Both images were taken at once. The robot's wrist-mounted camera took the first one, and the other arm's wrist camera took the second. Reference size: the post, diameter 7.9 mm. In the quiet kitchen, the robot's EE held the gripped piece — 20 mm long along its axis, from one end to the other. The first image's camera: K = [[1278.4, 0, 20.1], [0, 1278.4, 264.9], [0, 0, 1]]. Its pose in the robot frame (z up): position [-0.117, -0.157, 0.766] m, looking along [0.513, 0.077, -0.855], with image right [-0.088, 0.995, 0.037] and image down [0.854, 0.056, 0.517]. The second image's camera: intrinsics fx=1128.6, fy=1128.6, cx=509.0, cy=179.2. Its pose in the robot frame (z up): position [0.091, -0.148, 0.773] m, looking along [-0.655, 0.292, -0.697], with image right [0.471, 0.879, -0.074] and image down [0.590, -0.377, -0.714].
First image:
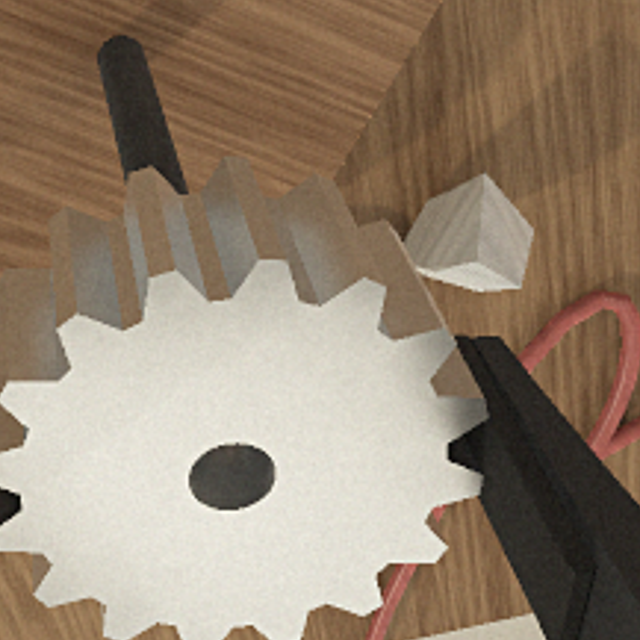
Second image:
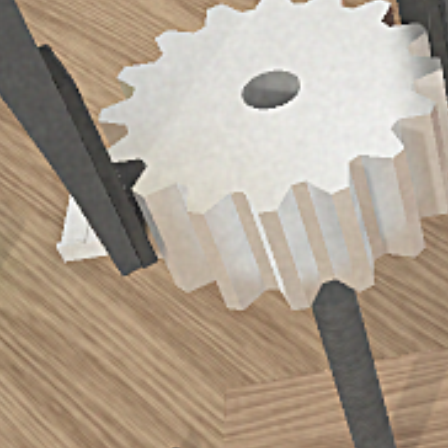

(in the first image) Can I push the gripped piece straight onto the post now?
Yes. It's lined up and straight, so slide it straight on.
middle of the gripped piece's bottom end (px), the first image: [203, 357]
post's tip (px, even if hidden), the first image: [172, 244]
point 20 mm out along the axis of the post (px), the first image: [196, 334]
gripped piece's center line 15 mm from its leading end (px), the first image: [224, 445]
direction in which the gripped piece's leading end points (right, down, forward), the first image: [-0.02, -0.52, 0.85]
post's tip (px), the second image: [330, 288]
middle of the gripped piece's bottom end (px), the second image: [301, 186]
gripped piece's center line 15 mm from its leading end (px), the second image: [278, 114]
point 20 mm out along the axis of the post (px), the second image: [307, 206]
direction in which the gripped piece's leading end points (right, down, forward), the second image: [0.09, 0.70, 0.70]
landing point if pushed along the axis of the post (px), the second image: [330, 288]
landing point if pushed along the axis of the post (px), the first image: [172, 245]
